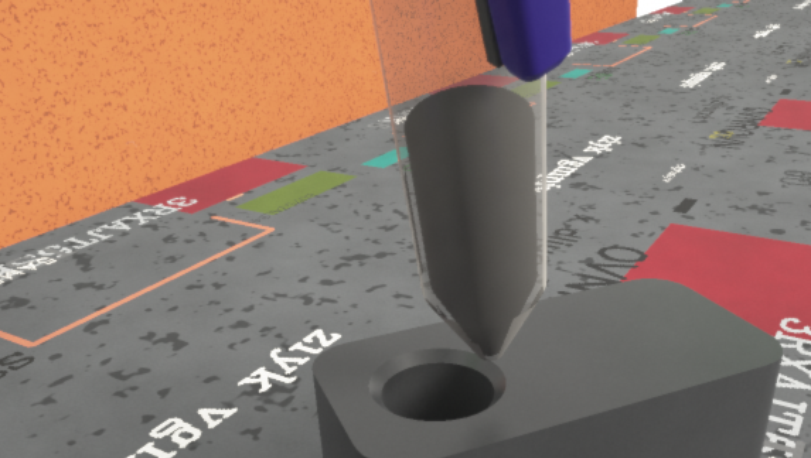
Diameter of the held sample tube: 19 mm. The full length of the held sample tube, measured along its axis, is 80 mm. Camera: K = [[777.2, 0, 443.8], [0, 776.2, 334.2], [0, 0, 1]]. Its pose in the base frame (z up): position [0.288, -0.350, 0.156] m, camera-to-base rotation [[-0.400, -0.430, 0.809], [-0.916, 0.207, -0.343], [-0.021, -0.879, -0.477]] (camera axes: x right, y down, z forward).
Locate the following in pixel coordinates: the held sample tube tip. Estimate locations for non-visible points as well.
(490, 349)
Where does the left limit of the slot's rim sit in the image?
(380, 382)
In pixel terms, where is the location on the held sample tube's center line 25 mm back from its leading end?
(479, 239)
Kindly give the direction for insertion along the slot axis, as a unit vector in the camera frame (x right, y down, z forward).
[0.02, 0.88, 0.48]
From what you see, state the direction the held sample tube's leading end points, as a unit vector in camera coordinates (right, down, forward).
[0.10, 0.65, 0.76]
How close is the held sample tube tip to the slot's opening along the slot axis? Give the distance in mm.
8.0 mm
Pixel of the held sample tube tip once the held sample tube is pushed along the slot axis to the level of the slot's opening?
(489, 390)
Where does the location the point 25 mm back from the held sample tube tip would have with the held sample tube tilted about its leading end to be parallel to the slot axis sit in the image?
(491, 206)
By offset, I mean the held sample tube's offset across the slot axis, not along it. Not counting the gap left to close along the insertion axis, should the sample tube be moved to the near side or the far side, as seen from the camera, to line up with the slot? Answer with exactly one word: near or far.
far
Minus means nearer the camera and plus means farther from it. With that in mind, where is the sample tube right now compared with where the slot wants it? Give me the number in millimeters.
-2.8 mm
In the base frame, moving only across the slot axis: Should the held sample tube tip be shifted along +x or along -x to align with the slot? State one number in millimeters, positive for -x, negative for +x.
-6.3
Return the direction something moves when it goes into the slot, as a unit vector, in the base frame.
[0.00, 0.00, -1.00]
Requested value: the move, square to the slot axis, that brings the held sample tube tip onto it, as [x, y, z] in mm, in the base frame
[6.3, 7.1, 0.0]
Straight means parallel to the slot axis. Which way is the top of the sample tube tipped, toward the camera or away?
toward
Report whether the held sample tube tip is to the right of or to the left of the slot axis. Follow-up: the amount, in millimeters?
Right, 9.1 mm
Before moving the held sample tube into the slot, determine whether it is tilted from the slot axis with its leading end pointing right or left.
Right
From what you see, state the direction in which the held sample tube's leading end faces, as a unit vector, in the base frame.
[0.29, -0.22, -0.93]
